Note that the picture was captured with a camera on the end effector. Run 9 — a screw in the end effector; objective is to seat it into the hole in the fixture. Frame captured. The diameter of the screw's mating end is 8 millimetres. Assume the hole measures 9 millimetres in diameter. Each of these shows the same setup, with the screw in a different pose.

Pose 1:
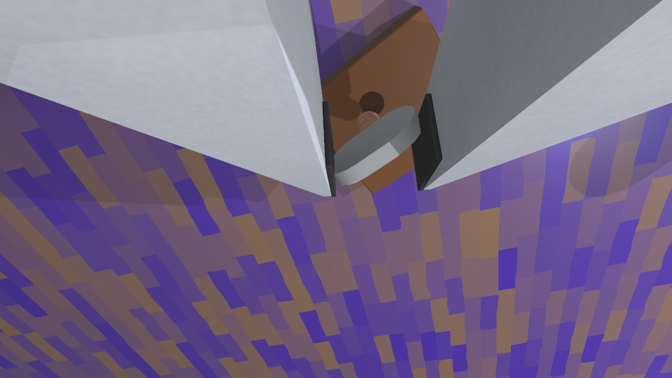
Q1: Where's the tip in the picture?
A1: [369, 122]

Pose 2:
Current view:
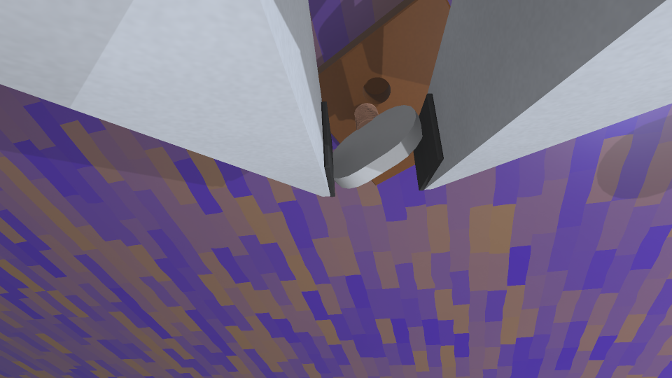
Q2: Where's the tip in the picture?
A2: [366, 113]

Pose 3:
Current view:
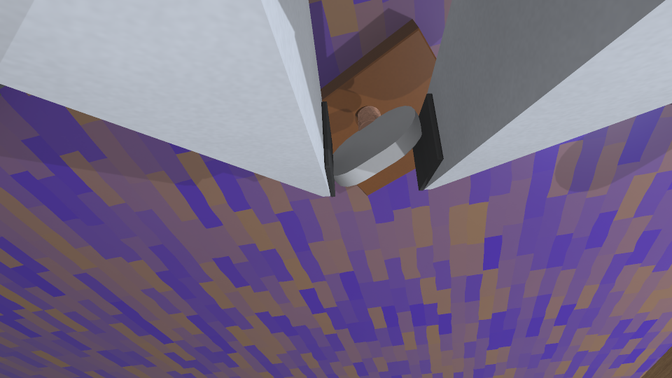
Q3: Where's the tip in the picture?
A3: [369, 116]

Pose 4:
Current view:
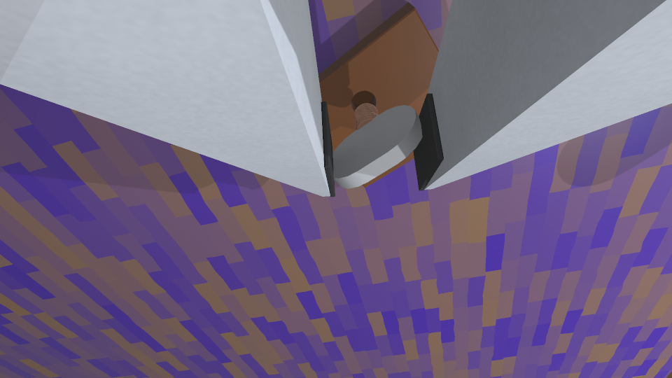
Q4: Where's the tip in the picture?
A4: [366, 113]

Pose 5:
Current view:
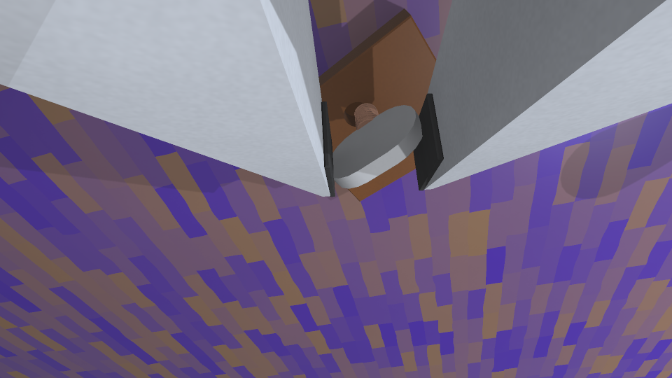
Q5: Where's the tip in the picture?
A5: [366, 113]

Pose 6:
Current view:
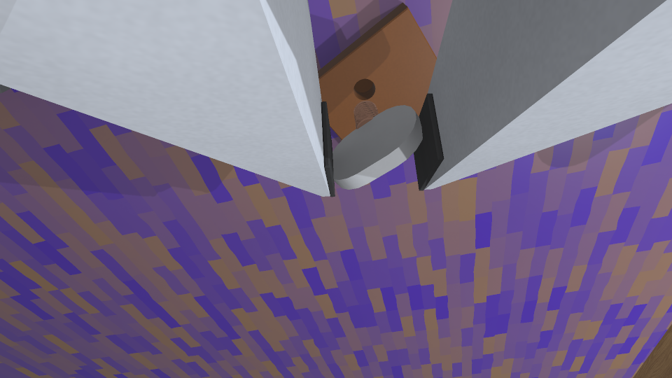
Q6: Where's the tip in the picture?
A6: [365, 111]

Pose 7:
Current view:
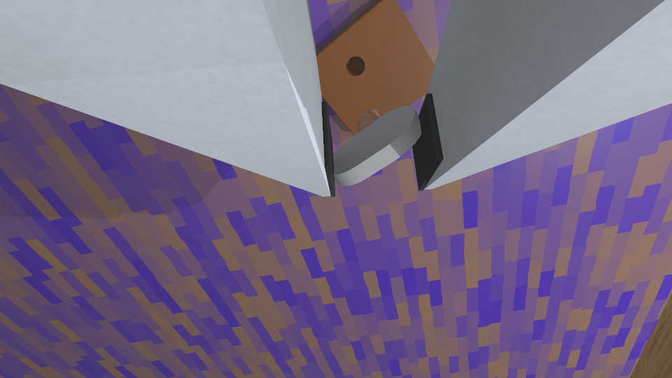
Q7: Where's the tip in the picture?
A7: [368, 119]

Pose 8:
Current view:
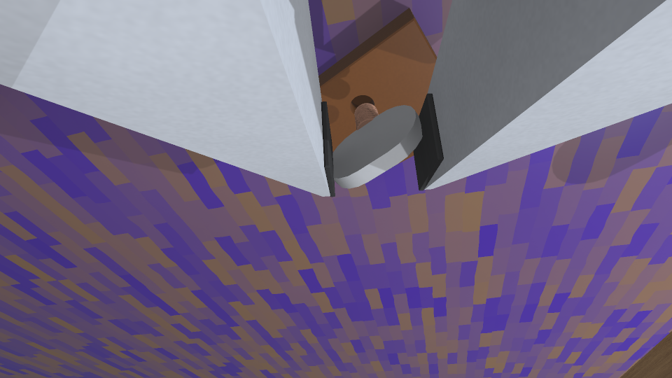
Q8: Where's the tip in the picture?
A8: [366, 113]
